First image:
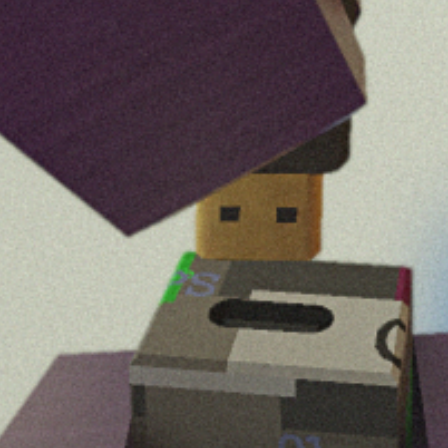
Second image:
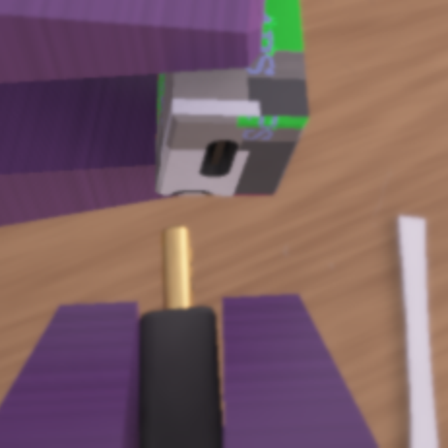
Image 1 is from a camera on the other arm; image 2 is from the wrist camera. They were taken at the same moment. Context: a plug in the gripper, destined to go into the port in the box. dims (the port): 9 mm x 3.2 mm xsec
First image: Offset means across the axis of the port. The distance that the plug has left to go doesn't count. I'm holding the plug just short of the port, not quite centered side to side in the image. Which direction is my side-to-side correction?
Rightward.
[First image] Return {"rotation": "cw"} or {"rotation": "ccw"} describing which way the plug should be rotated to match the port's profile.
{"rotation": "cw"}
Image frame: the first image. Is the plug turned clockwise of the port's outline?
No.
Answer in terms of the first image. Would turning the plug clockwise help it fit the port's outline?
Yes.
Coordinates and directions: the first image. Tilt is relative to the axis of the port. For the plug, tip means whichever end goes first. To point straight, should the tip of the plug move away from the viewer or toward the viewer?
away
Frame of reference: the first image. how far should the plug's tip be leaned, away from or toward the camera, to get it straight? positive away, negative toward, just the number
+3°
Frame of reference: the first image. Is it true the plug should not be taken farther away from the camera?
No
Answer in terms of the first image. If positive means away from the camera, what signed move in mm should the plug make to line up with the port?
+4.0 mm
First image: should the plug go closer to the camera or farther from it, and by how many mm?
farther from the camera, 4.0 mm
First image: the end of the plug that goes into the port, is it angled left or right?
left
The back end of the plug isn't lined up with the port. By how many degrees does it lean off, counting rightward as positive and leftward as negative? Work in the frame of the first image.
+2°
